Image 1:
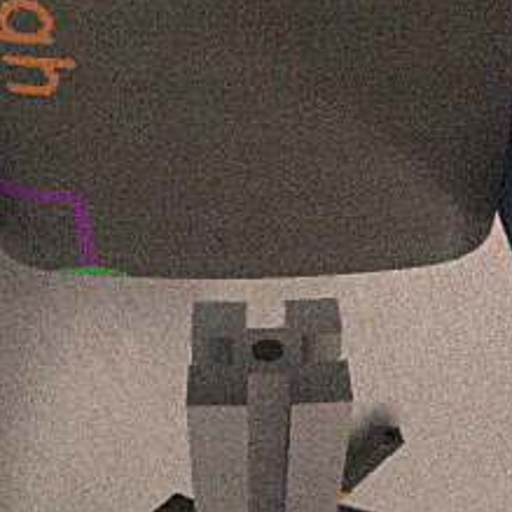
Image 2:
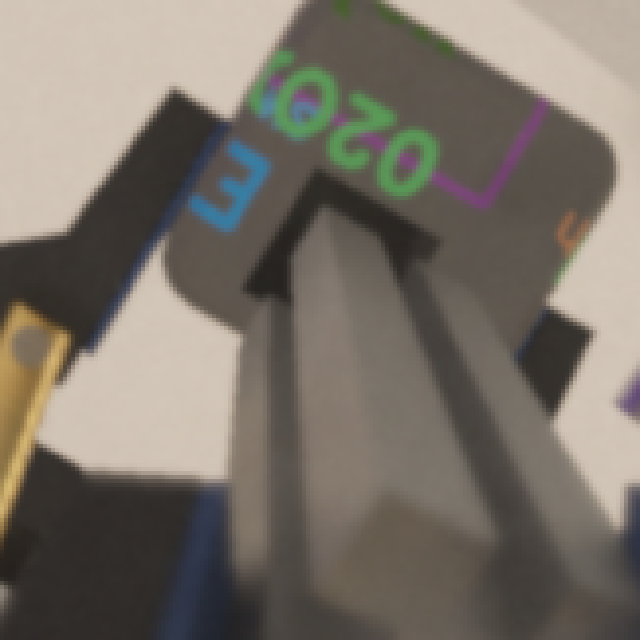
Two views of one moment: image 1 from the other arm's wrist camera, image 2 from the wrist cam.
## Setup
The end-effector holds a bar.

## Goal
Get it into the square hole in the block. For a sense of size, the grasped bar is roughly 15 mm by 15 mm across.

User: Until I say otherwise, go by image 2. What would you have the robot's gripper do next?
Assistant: It's lined up and straight, so guide it straight in.
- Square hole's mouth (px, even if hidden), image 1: (269,196)
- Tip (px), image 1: (267,350)
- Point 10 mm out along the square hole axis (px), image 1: (268,276)
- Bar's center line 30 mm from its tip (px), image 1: (264,490)
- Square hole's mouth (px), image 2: (342,265)
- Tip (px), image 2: (353,318)
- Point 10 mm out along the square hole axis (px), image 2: (347,288)
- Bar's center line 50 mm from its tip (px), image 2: (410,564)
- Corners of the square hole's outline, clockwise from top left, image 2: (316,165), (443,239), (367,361), (240,290)
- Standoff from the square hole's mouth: 21 mm
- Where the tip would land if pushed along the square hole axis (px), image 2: (342,265)
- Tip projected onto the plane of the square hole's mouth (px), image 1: (269,196)

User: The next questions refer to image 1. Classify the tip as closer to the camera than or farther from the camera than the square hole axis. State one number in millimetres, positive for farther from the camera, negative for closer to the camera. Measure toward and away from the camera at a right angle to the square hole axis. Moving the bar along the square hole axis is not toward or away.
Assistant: 0

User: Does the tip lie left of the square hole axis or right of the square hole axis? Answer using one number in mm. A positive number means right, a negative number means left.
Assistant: 0
